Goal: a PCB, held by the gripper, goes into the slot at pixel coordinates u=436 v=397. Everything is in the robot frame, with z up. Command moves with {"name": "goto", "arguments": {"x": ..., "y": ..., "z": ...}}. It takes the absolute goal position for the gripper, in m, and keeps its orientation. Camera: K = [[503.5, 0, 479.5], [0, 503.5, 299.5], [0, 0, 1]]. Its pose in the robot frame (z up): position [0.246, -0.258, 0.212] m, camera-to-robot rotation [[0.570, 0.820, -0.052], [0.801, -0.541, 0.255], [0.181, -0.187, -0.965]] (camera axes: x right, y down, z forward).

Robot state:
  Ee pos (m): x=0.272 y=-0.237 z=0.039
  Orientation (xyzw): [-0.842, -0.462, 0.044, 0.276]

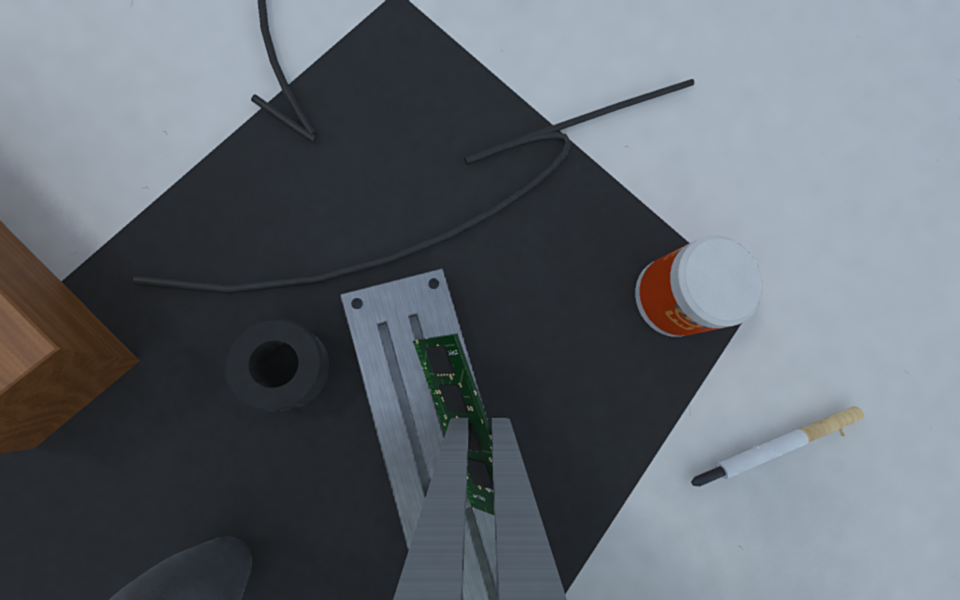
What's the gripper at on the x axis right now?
0.272 m
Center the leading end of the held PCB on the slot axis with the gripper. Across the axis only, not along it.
{"name": "goto", "arguments": {"x": 0.263, "y": -0.233, "z": 0.039}}
